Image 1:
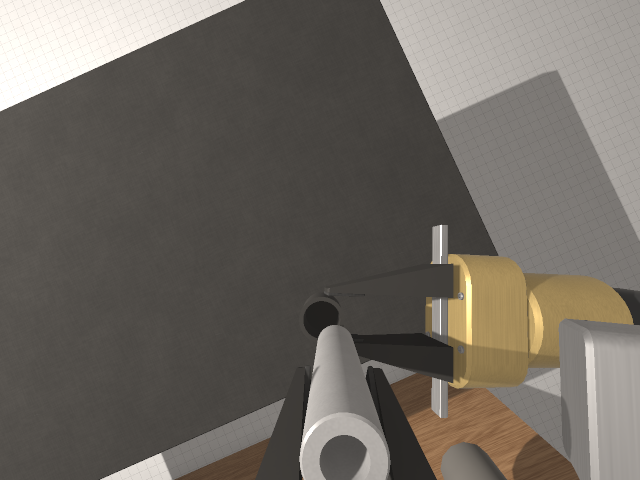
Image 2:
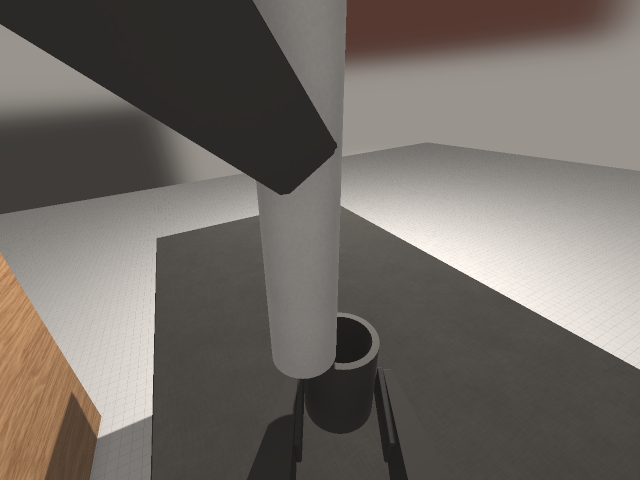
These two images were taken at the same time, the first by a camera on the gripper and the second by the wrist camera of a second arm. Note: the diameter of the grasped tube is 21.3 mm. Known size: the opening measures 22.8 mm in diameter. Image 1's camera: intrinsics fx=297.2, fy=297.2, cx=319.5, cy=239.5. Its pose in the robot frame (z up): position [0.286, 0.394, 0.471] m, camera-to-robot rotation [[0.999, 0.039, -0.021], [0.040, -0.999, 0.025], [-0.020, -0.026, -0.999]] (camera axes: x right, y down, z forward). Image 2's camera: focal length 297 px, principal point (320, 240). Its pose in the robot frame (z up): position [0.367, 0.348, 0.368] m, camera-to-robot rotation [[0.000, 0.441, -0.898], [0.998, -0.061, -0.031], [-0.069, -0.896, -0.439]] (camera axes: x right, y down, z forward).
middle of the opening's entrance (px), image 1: (321, 319)
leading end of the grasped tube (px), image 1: (335, 343)
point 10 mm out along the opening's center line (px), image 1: (321, 322)
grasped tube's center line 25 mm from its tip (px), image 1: (336, 355)
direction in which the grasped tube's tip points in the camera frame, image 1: [0.03, 0.09, 1.00]
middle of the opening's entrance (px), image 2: (340, 337)
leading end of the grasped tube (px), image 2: (304, 351)
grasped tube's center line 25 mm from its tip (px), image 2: (302, 290)
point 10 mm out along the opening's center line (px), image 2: (341, 316)
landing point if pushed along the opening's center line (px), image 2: (304, 356)
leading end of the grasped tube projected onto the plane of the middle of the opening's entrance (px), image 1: (335, 342)

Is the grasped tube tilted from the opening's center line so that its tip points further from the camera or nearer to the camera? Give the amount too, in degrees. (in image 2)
1 degree nearer

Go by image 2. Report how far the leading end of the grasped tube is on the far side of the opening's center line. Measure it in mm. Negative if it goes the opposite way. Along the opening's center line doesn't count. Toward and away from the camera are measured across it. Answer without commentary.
-8.8
